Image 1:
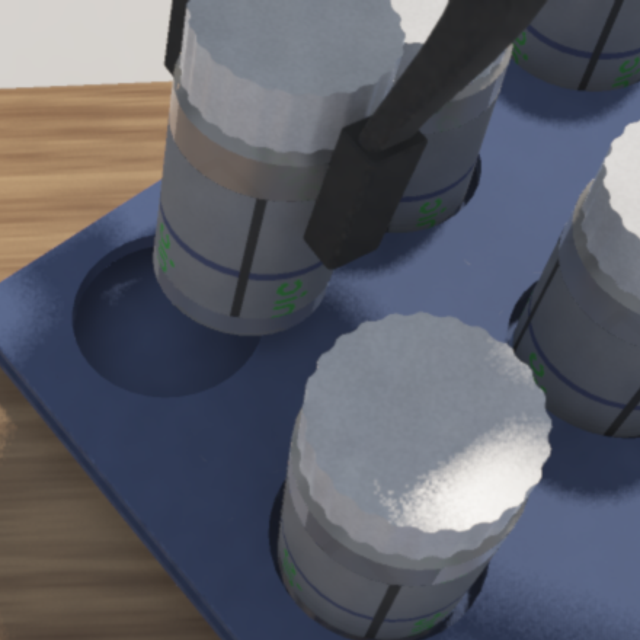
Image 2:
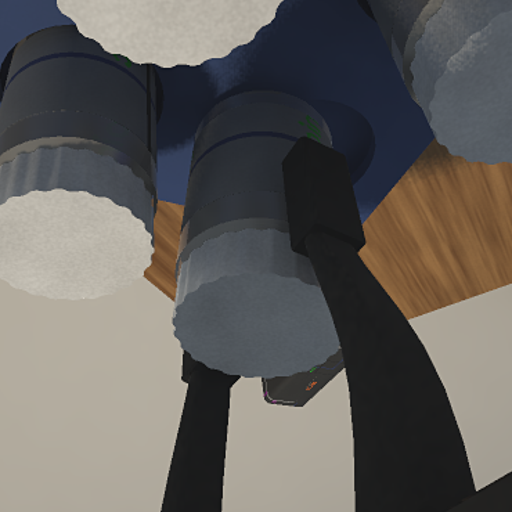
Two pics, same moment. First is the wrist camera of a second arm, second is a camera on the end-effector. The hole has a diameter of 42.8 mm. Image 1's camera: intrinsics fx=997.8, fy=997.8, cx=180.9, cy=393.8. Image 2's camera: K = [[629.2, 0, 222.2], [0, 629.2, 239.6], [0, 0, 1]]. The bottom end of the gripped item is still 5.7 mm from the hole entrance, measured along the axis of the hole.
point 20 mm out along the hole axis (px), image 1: (163, 258)
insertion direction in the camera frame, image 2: [-0.08, -0.76, 0.65]
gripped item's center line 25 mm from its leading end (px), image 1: (258, 188)
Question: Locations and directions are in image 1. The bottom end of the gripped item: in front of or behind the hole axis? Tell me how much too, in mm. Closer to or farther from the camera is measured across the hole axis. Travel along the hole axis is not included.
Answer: 6.6 mm behind
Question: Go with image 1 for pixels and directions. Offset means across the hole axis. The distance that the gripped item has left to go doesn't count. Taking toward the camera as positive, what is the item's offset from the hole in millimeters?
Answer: -6.6 mm
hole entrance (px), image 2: (304, 157)
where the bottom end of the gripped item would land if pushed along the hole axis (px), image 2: (260, 132)
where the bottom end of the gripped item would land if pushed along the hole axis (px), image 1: (239, 284)
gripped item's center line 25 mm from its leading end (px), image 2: (261, 205)
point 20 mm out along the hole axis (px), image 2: (316, 205)
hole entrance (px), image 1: (168, 311)
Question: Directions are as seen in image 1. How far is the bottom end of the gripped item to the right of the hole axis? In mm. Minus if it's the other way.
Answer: 16.1
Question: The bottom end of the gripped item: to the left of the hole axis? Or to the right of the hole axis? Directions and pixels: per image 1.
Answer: right
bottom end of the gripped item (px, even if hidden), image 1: (240, 269)
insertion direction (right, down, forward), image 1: [0.04, 0.47, 0.88]
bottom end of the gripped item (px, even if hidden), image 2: (262, 145)
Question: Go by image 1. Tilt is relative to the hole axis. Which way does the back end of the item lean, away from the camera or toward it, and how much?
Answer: Away from the camera, 5 degrees.
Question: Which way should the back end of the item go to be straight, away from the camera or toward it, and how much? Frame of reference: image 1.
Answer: Toward the camera, 5 degrees.
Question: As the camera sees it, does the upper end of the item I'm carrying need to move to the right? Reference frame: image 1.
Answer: No
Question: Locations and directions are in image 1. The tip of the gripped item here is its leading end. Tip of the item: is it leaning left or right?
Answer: Left.
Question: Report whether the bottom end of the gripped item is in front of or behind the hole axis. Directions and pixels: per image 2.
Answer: in front
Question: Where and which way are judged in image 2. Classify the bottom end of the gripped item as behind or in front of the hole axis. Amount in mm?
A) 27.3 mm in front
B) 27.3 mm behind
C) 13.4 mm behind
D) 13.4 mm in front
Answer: D
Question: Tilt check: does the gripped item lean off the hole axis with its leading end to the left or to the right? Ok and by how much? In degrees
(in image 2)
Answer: 7 degrees right
